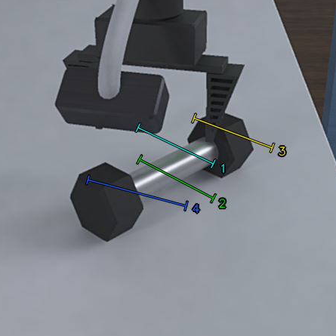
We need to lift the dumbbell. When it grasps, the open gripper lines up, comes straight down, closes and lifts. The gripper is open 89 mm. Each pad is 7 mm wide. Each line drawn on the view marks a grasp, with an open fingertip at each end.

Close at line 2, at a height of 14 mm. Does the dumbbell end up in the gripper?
Yes
